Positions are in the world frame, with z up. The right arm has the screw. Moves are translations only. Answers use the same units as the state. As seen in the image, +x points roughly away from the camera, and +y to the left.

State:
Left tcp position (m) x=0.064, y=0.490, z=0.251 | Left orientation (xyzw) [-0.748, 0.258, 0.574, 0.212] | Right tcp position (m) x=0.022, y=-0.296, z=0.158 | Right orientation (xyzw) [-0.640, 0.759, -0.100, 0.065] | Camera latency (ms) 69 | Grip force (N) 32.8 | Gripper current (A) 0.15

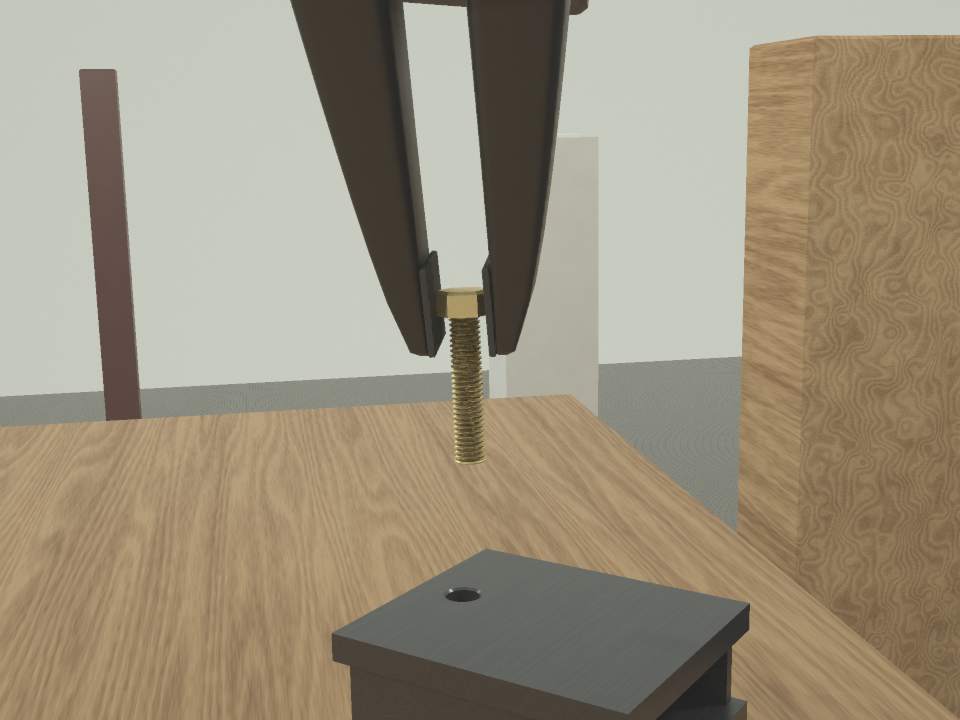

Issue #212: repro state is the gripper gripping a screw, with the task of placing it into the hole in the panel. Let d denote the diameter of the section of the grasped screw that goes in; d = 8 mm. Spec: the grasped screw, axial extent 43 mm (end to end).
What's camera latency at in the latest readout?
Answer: 69 ms

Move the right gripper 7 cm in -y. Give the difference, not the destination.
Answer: x=0.000, y=-0.070, z=0.000

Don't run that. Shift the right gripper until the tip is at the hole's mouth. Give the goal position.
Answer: x=0.018, y=-0.294, z=0.124
